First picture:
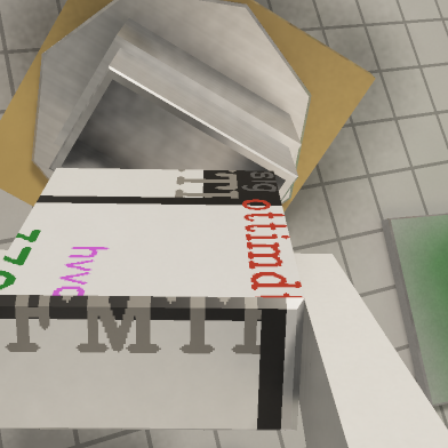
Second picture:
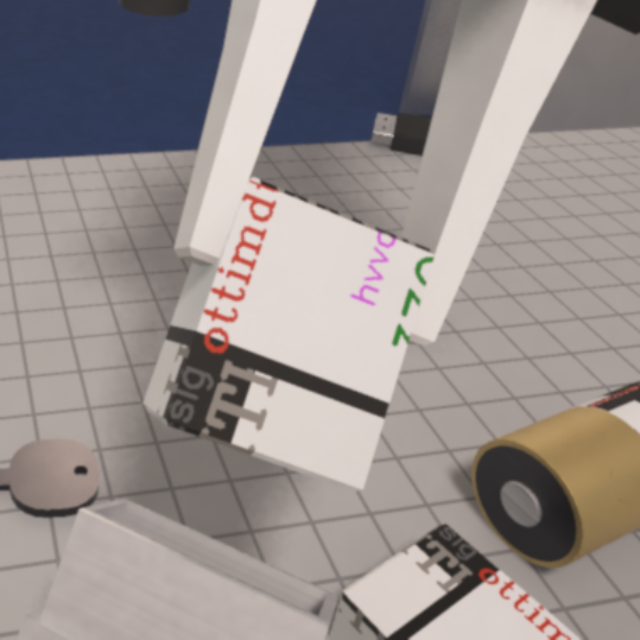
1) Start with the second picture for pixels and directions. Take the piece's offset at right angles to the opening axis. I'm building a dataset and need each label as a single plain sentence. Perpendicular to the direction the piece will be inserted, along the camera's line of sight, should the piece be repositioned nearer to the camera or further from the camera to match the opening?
It should be repositioned nearer to the camera.
